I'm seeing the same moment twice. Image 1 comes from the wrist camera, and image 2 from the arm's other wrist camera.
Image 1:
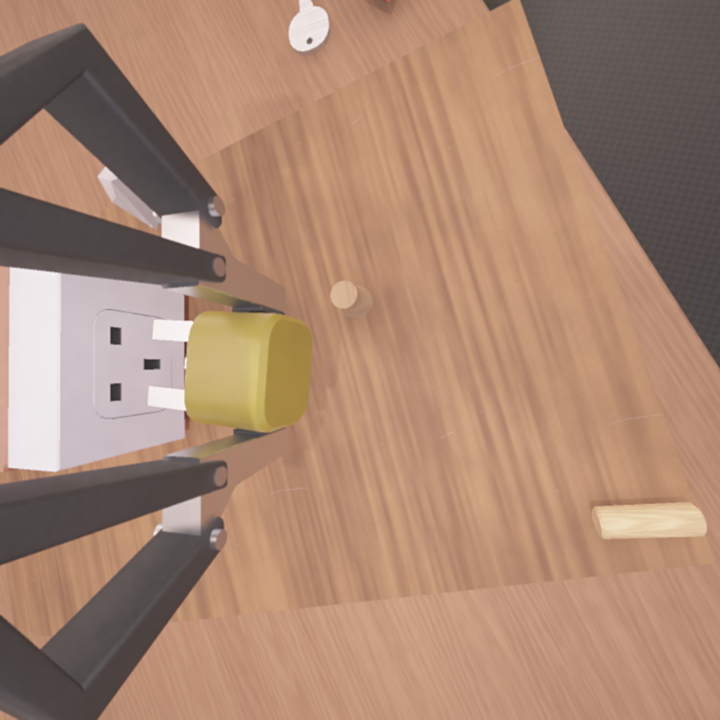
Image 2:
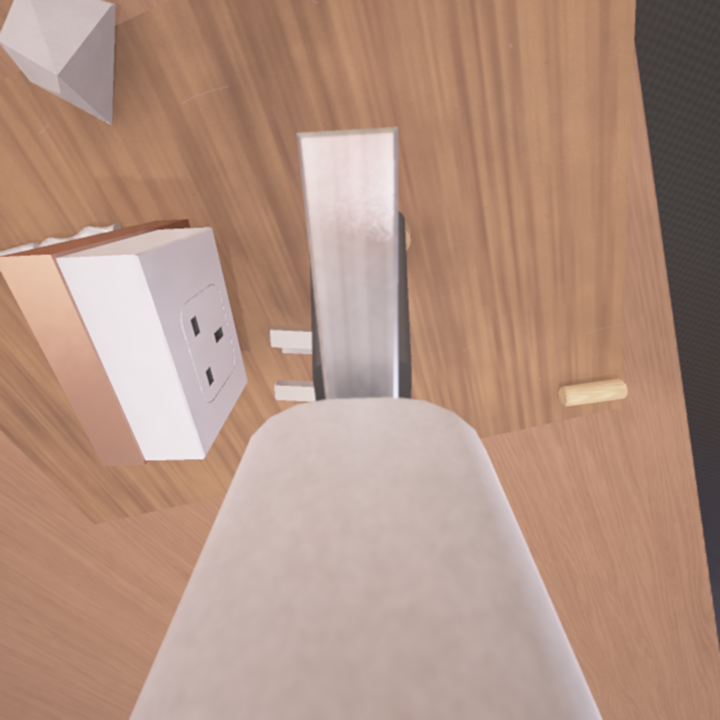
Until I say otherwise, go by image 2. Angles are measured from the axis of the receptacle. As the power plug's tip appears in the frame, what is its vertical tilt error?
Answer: Tip tilted up

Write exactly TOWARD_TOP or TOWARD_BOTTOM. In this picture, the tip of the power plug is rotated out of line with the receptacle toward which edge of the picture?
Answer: TOWARD_TOP

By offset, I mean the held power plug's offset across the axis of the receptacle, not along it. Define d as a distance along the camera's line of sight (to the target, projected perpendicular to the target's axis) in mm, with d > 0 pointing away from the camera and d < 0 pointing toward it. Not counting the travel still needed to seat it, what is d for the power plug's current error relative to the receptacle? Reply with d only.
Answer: -10.4

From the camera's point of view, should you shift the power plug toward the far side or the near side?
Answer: The far side

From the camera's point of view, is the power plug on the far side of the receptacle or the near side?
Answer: The near side

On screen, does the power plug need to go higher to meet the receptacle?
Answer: Yes

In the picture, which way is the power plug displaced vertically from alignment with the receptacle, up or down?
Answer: Down

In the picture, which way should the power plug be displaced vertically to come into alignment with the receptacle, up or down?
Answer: Up

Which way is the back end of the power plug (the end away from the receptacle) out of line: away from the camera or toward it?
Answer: Away from the camera
